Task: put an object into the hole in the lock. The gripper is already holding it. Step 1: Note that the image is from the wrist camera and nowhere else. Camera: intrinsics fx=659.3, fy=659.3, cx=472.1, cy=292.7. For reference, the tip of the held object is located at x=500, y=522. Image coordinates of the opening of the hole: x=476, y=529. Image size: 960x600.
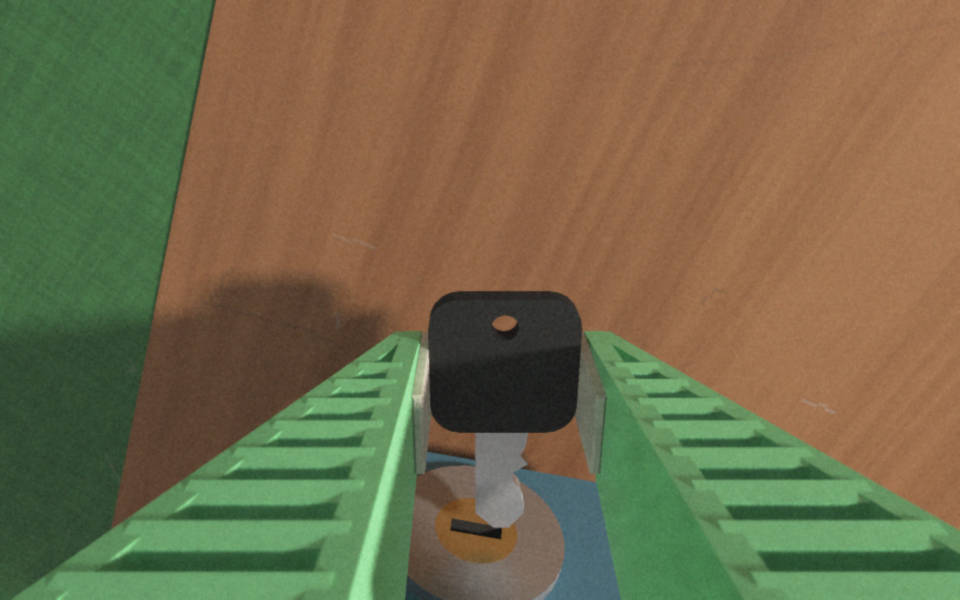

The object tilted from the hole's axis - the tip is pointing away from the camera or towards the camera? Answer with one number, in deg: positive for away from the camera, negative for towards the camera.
-3
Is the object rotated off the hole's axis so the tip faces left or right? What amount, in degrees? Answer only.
Right, 11°
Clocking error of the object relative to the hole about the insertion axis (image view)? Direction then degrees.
CCW 3 deg
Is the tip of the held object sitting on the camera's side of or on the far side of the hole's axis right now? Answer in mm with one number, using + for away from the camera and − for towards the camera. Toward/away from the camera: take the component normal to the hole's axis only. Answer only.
-2
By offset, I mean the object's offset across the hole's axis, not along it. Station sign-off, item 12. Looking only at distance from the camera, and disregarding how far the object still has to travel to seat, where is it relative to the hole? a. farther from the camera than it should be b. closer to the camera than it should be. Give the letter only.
b
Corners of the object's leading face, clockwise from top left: x=492, y=517, x=507, y=517, x=508, y=527, x=493, y=527
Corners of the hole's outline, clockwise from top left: x=451, y=518, x=501, y=527, x=501, y=540, x=450, y=530
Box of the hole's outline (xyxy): [450, 518, 501, 540]
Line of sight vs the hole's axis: 44°
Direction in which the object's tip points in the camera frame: [0.00, 0.93, 0.38]
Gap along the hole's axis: 5 mm
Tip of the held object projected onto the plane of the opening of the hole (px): x=495, y=542
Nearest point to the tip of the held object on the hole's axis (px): x=481, y=508
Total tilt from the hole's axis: 11°
